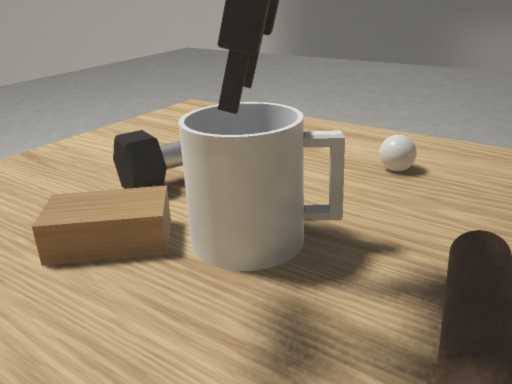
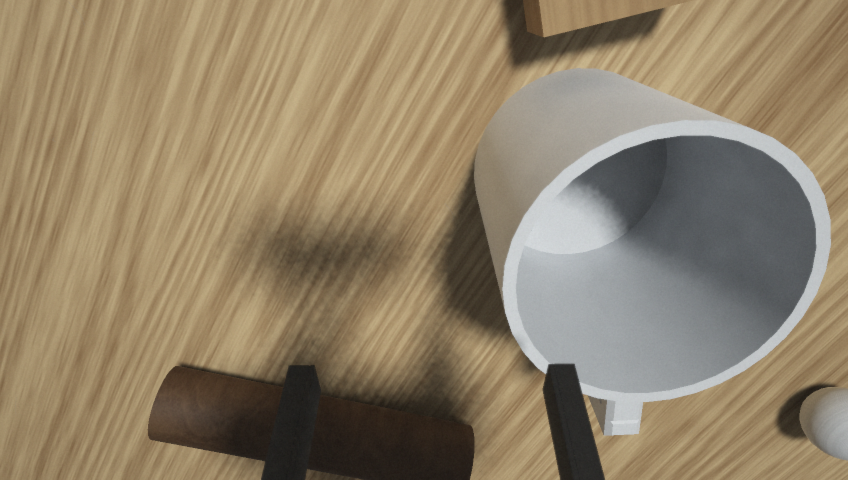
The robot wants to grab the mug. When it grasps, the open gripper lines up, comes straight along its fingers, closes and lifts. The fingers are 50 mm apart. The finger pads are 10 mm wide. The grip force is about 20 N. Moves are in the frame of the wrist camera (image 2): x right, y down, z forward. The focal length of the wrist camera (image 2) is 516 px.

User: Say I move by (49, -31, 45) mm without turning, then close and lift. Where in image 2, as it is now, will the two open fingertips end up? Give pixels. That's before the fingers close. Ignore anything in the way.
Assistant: (508, 239) and (671, 238)

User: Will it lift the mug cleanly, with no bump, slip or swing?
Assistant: No

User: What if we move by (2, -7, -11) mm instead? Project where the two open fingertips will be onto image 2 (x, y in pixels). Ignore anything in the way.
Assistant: (315, 354) and (565, 353)

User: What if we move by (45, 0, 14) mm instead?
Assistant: (512, 362) and (714, 361)

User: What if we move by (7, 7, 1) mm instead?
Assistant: (352, 408) and (577, 407)

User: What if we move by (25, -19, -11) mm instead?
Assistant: (432, 297) and (683, 295)
